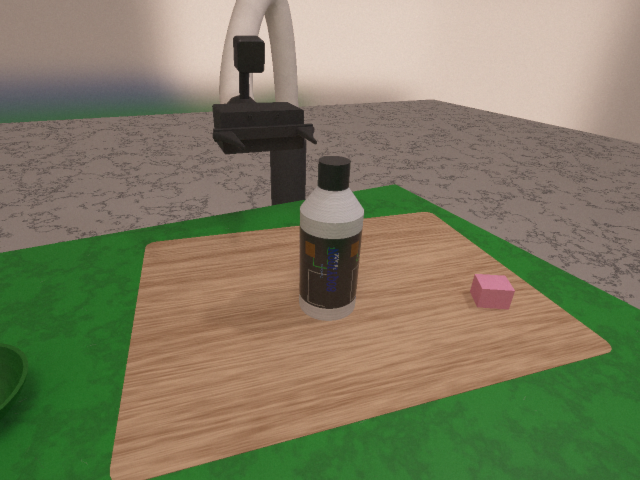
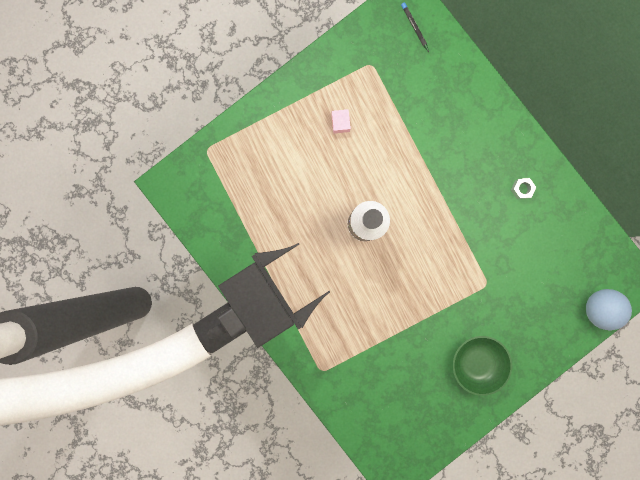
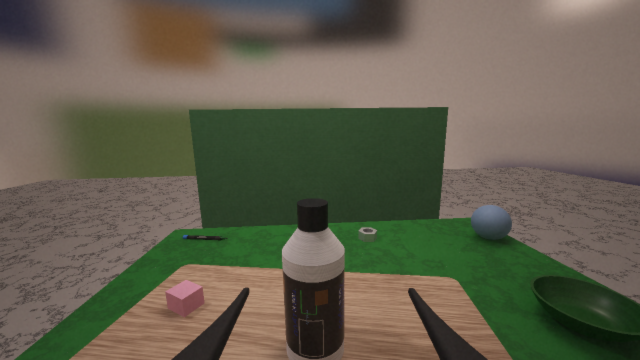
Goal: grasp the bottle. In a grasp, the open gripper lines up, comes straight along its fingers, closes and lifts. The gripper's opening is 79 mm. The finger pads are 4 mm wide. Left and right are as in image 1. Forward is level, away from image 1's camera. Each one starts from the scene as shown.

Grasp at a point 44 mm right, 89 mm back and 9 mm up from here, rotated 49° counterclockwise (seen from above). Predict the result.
It slips out as the fingers close.

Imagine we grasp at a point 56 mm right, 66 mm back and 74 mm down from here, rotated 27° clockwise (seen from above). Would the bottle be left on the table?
Yes.

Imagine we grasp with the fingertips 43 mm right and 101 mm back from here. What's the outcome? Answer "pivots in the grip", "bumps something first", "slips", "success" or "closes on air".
success

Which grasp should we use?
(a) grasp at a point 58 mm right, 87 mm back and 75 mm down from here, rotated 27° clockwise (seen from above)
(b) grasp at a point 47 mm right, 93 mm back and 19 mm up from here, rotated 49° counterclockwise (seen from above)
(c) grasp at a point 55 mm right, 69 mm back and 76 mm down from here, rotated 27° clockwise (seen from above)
(a)

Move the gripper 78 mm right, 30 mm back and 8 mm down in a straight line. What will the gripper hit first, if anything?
Nothing

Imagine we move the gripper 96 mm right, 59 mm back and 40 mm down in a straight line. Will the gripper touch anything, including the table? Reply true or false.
true

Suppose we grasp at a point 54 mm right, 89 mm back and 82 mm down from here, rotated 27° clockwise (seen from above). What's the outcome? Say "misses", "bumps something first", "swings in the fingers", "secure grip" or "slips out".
secure grip

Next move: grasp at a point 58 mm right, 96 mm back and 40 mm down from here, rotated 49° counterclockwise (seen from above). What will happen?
It's held firmly, and lifts cleanly.

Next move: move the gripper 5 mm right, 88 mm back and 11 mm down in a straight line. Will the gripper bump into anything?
No

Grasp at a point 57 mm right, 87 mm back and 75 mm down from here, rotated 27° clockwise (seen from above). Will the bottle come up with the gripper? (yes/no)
yes

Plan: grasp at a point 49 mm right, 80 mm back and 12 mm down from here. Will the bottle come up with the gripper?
No.

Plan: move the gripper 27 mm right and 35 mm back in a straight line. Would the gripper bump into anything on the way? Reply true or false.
false

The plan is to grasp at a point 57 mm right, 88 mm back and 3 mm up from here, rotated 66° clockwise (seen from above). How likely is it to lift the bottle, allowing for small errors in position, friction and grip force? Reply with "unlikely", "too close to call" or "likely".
too close to call
